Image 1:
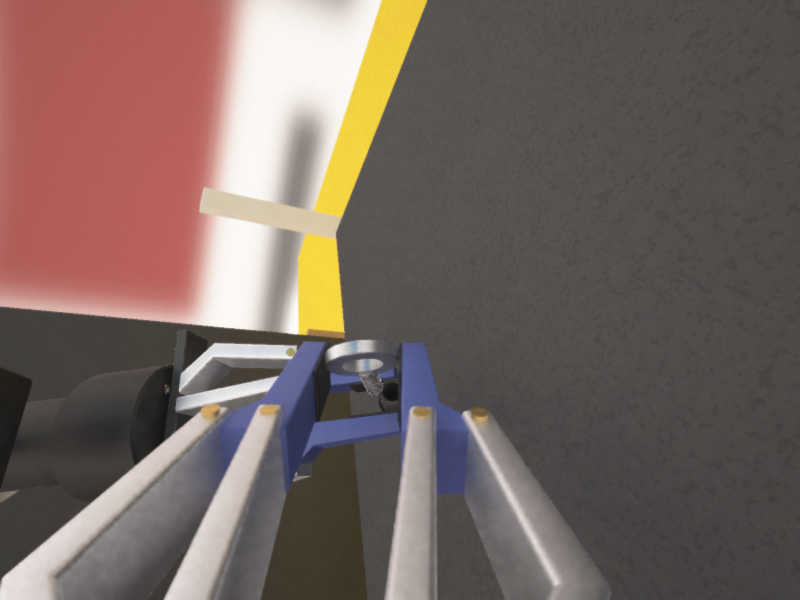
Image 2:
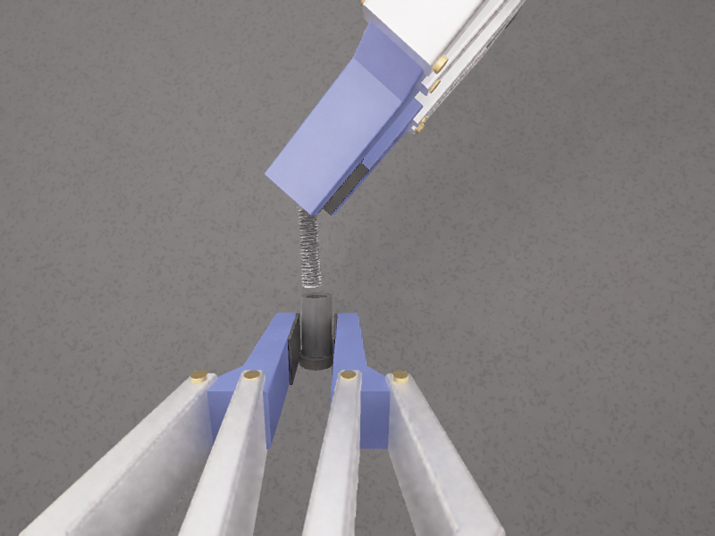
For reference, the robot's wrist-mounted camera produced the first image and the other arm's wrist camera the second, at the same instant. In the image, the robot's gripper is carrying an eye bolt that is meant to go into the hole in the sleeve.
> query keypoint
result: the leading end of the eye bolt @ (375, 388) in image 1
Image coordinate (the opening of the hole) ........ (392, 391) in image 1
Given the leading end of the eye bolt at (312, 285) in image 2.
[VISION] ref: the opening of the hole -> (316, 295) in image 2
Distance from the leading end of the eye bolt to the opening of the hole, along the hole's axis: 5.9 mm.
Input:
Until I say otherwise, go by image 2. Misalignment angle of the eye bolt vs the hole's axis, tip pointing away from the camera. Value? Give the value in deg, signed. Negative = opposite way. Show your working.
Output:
If it were straight, the eye bolt would be seen about 78° from end-on
It's seen about 76° from end-on
Its tail end leans 78 - 76 = 2° closer to the camera, so its tip points farther from the camera
Answer: 2
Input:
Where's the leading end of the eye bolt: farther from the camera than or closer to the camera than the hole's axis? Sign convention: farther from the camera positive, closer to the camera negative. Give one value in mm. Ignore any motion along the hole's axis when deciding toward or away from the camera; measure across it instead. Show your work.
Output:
Tip at (312, 285), hole at (316, 295)
Gap along the axis ≈ 5.9 mm
Pushed straight in, it lands at (312, 299)
Its miss has a component of 4.4 px closer to the camera
Scale that way ≈ 0.56 px/mm
Offset = 4.4 / 0.56 = 7.9 mm
Answer: -7.9
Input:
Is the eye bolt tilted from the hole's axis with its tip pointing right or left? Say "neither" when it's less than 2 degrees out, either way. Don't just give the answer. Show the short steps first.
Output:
Tip at (312, 285)
20 mm back along its center line: (309, 236)
If it were straight, that would be at (311, 235)
The difference has a component of 2.5 px left
At about 2.57 px/mm, that's 2.5 / 2.57 = 1.0 mm
Its tail end leans asin(1.0 / 20) = 3° that way, so its tip points right
Answer: Right
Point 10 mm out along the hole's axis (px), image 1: (391, 387)
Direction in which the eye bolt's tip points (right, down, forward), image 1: [0.05, 0.44, 0.89]
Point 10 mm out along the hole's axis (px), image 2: (316, 272)
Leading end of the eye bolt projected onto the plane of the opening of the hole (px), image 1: (375, 390)
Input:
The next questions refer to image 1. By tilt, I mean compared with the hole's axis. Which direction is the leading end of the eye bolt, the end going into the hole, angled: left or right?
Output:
right
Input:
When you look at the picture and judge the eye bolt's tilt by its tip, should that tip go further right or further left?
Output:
The tip should go further left.
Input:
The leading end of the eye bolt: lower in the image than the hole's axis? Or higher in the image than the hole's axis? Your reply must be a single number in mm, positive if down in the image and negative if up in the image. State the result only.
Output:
-0.3
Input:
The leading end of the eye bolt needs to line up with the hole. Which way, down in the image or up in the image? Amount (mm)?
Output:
0.3 mm down
